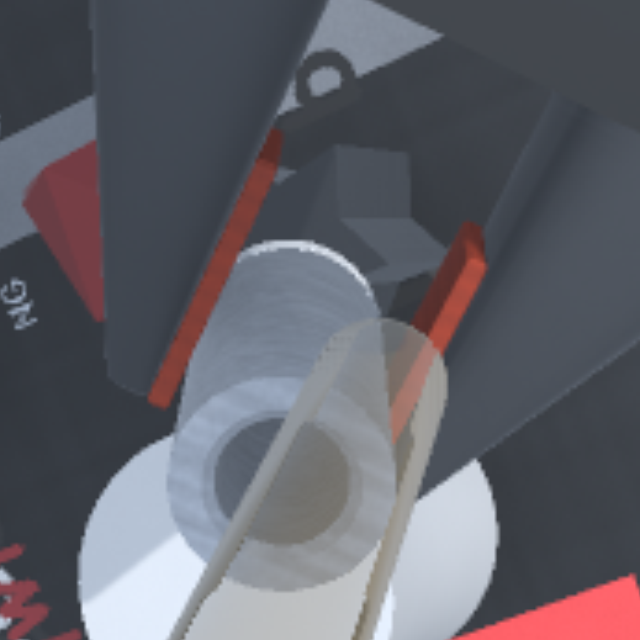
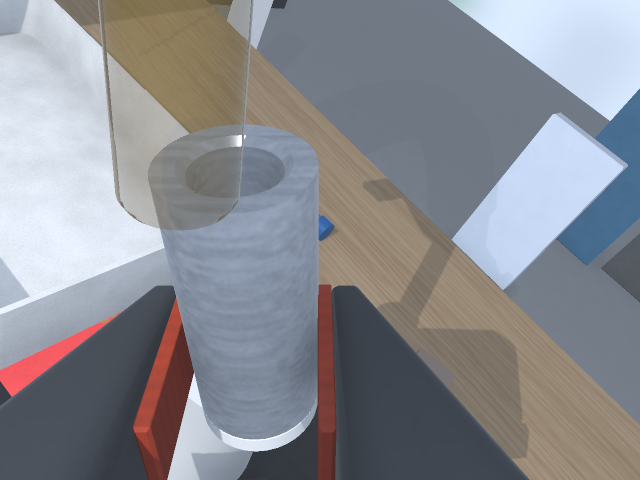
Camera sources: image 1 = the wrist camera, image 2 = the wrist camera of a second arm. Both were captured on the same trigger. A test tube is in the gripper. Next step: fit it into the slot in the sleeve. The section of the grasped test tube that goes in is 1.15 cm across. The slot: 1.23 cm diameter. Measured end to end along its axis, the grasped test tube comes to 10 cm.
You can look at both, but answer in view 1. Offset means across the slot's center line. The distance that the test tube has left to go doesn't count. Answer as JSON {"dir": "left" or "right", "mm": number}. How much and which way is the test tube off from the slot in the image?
{"dir": "right", "mm": 9.0}
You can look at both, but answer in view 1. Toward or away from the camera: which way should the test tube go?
Away from the camera
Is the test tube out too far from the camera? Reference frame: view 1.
No
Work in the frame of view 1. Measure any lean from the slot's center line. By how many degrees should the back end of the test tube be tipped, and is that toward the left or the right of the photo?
9°, toward the right.
